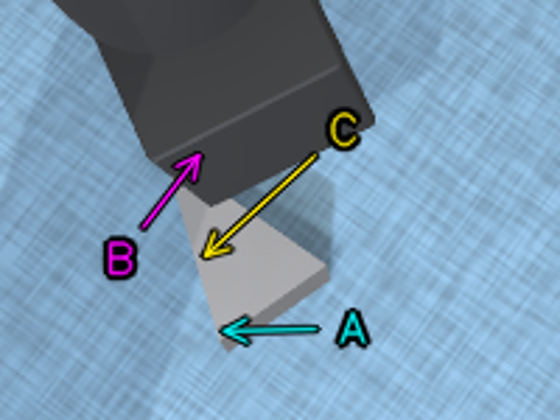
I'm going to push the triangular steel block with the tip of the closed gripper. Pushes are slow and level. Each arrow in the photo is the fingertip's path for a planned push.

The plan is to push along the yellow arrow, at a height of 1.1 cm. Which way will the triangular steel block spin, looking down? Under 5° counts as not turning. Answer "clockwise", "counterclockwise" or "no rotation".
counterclockwise
